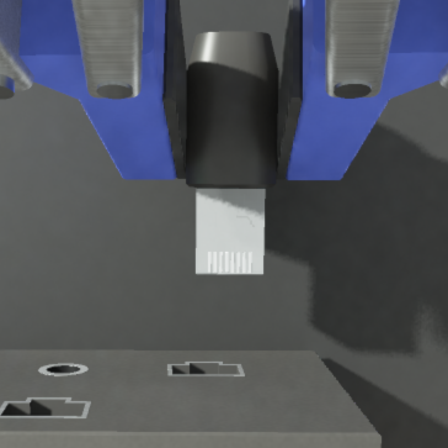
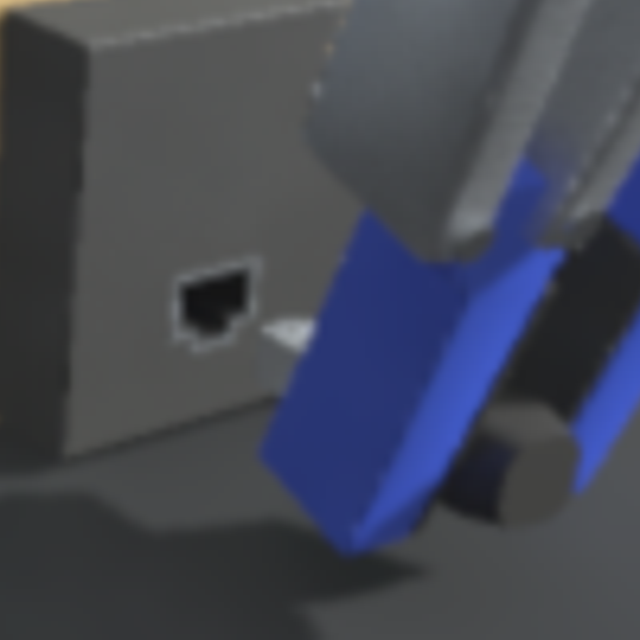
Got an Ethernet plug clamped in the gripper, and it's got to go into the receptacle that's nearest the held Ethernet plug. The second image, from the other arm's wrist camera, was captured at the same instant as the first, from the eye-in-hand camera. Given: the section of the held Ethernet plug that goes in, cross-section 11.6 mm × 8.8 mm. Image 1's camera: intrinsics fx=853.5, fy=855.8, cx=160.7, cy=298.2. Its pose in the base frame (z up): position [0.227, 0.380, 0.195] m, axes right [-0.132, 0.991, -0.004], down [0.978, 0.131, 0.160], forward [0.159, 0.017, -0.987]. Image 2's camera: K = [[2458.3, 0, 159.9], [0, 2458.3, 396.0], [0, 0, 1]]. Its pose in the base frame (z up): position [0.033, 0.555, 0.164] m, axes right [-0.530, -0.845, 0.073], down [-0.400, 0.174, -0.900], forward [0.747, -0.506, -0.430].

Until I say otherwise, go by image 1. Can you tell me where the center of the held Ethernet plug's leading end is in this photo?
(229, 272)

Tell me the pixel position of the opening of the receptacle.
(205, 370)

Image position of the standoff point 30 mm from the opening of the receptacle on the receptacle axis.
(207, 203)

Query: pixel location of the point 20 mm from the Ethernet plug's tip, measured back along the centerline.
(231, 157)

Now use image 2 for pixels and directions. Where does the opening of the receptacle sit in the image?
(215, 299)

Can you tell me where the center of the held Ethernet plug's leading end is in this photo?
(290, 346)

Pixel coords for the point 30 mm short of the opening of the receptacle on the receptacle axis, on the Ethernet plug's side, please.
(383, 389)

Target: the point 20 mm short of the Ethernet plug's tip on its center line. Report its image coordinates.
(409, 410)

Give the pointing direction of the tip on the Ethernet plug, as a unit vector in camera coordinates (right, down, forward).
[-0.64, -0.37, 0.68]

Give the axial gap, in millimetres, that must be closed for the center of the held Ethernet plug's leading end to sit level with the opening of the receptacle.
18.0 mm

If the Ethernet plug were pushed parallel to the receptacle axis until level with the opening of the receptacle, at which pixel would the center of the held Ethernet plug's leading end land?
(192, 293)

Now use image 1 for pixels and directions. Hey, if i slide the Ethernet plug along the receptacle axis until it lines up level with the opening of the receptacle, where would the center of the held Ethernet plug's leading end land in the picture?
(227, 372)

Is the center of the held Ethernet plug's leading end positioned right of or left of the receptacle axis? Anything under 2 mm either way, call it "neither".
Right

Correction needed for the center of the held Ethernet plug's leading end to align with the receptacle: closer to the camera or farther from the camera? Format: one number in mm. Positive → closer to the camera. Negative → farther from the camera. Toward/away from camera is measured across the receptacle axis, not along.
-1.3

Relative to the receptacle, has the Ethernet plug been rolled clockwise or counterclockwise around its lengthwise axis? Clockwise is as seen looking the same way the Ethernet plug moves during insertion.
Clockwise

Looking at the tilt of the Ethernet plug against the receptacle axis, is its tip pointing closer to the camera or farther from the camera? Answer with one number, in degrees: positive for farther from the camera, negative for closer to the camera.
0.0

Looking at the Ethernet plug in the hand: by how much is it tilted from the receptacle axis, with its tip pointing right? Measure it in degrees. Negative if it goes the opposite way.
0.0
